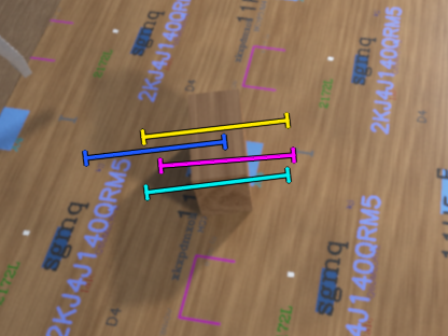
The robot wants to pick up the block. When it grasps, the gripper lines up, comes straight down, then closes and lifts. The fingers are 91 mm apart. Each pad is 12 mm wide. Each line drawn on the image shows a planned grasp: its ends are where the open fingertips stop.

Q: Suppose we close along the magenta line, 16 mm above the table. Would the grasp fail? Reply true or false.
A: false
